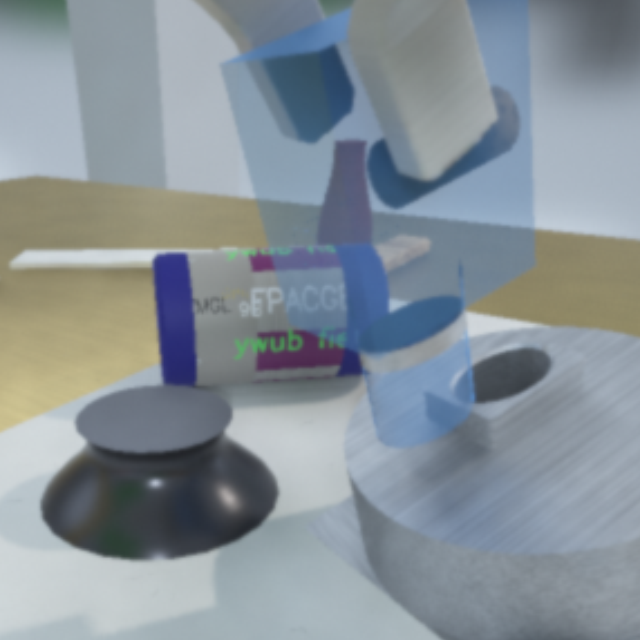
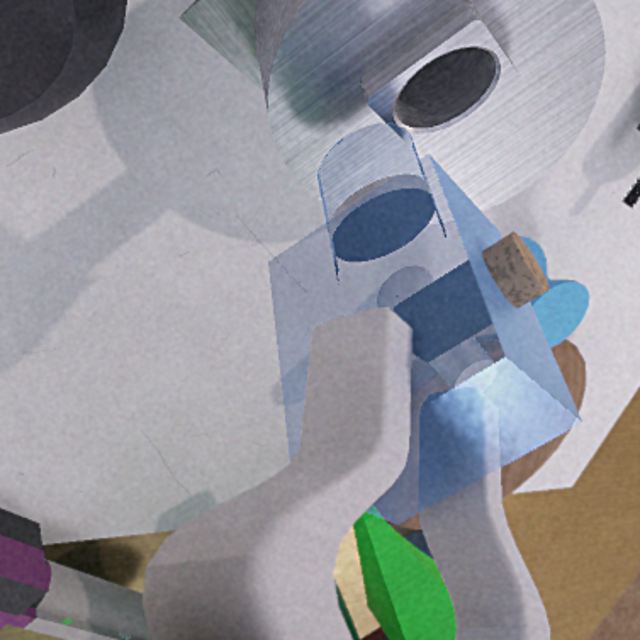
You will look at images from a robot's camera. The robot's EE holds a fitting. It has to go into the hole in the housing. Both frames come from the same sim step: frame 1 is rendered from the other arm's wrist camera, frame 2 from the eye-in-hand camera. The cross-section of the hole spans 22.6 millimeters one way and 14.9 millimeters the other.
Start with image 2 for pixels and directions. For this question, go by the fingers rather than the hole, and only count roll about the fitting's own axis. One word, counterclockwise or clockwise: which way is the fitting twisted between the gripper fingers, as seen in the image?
counterclockwise

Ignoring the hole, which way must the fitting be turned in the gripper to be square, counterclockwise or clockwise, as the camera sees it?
It must be turned clockwise in the gripper.

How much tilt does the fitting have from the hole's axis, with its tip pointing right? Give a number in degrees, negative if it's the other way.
1

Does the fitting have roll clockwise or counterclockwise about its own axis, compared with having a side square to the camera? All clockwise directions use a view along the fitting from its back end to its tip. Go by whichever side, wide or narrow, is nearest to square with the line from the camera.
counterclockwise

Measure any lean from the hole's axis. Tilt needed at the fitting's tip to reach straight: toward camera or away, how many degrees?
Toward, 2°

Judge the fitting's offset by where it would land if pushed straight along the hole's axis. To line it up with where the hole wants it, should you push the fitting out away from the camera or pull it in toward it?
Pull in

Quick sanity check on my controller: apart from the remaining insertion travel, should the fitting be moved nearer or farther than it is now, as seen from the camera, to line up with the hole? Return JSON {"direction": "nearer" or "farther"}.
{"direction": "nearer"}
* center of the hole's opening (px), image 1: x=502, y=372
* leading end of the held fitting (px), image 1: x=425, y=419
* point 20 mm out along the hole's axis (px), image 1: x=499, y=282
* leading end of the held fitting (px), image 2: x=364, y=157
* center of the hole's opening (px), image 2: x=446, y=91
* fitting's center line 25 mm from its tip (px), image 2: x=387, y=241
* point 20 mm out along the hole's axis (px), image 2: x=476, y=155
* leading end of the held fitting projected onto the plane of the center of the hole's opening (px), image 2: x=363, y=153
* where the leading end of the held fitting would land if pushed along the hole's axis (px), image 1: x=426, y=424
